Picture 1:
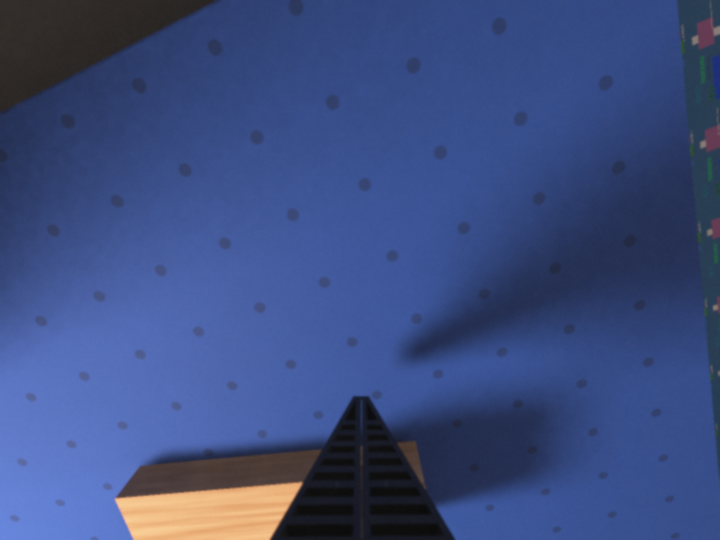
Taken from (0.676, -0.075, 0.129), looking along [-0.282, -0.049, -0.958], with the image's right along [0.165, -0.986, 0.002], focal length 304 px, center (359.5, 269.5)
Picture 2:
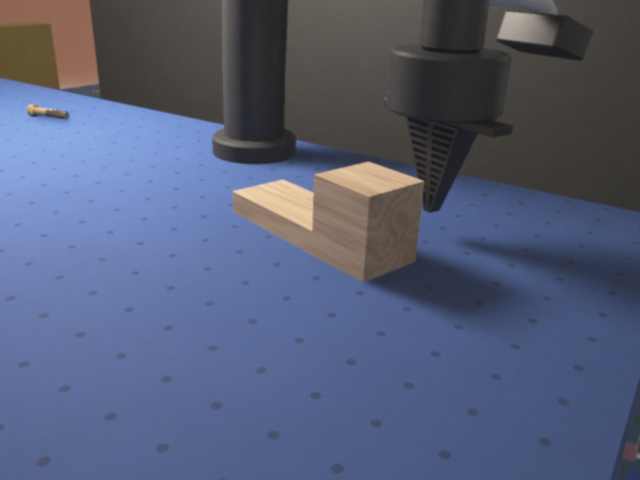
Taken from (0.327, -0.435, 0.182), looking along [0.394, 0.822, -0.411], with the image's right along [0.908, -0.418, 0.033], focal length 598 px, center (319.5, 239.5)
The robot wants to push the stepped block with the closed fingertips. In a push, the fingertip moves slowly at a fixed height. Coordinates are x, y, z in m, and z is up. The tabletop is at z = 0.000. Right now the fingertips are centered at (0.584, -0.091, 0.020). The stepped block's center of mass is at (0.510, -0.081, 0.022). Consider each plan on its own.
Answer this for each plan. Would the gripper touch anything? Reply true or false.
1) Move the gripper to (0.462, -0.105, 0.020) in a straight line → true
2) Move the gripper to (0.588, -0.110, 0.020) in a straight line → false
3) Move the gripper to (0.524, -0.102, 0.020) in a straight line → true
